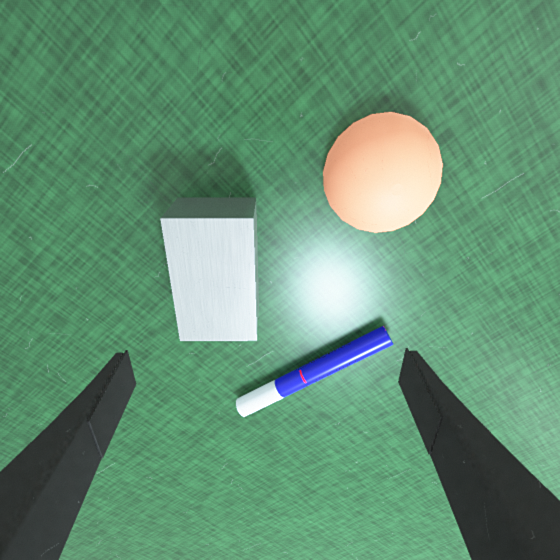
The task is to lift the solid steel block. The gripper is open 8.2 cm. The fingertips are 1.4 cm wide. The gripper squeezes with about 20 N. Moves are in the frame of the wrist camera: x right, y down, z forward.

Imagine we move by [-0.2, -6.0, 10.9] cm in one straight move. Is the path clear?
No
